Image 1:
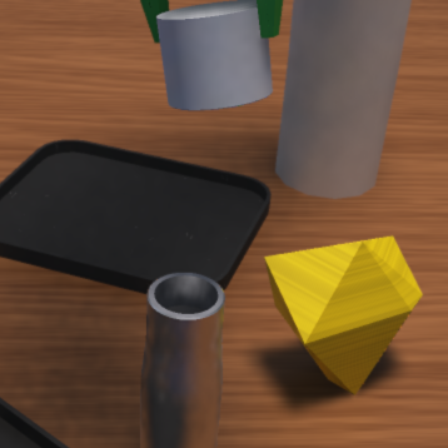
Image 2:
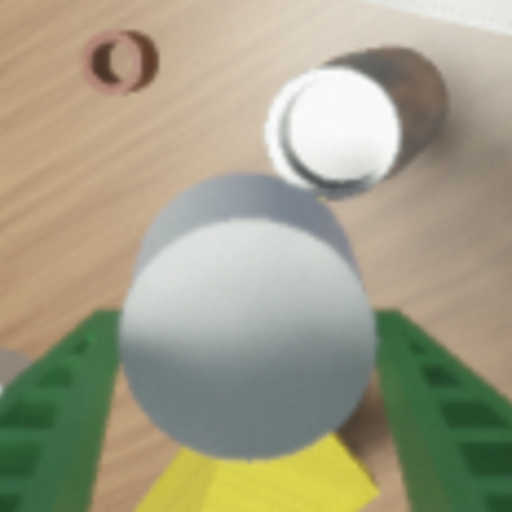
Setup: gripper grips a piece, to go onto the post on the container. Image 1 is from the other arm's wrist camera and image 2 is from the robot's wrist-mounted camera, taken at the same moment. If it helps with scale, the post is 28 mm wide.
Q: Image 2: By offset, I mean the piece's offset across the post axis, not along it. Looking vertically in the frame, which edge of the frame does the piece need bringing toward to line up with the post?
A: The top edge
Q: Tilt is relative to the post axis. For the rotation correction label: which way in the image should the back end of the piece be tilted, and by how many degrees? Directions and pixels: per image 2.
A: Left, 14°
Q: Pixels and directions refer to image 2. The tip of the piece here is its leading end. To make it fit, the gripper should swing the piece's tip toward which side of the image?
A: Right
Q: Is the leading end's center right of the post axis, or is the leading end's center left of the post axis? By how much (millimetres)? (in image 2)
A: Left, 1 mm
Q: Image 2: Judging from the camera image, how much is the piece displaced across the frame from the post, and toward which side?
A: 1 mm toward the left
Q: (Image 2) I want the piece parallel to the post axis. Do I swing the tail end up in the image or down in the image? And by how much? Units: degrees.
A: Up, 6°
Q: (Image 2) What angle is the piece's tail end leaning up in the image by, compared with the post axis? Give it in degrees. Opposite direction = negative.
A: -6
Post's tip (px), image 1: [186, 294]
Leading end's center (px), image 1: [220, 97]
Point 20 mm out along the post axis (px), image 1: [188, 247]
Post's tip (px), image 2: [331, 134]
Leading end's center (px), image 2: [246, 278]
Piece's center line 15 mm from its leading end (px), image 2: [247, 313]
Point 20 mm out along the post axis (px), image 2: [312, 144]
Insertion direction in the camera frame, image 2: [0.25, -0.07, 0.97]
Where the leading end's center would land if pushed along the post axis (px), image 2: [326, 207]
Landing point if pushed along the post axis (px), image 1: [207, 273]
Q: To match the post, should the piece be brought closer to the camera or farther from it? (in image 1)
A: Closer
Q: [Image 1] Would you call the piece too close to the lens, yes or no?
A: No
